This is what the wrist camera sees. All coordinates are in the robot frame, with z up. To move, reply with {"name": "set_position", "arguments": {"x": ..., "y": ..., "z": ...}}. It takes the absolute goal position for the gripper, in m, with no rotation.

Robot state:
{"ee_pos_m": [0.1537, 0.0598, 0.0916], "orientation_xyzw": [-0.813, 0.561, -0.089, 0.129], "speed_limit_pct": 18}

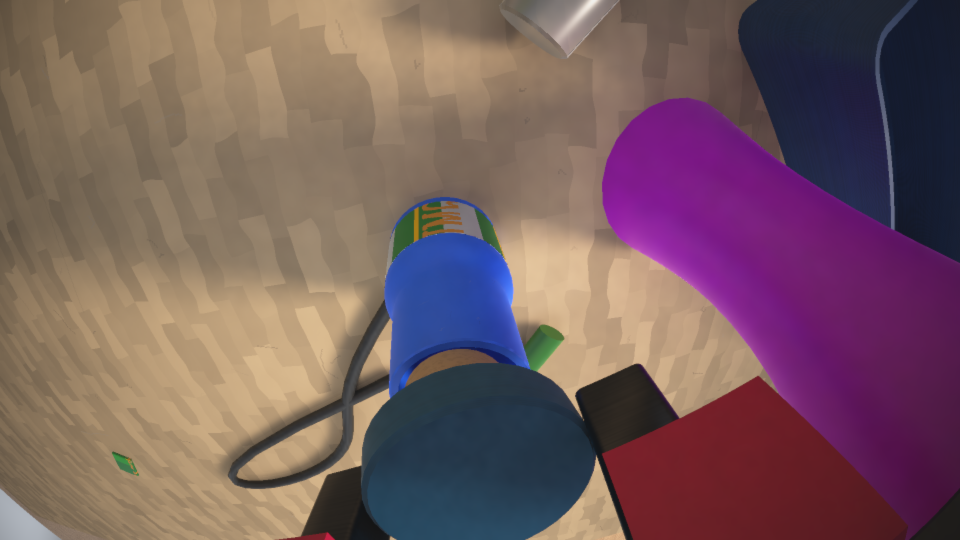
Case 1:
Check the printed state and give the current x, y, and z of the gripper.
[0.1537, 0.0598, 0.0916]
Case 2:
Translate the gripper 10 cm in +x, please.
{"name": "set_position", "arguments": {"x": 0.2537, "y": 0.0598, "z": 0.0916}}
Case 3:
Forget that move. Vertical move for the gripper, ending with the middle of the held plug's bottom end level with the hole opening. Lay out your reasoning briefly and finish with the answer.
Now at [0.1537, 0.0598, 0.0916]
Move by [0.0000, 0.0000, -0.0029]
x: 0.1537 + 0.0000 = 0.1537
y: 0.0598 + 0.0000 = 0.0598
z: 0.0916 - 0.0029 = 0.0887
=> {"name": "set_position", "arguments": {"x": 0.1537, "y": 0.0598, "z": 0.0887}}
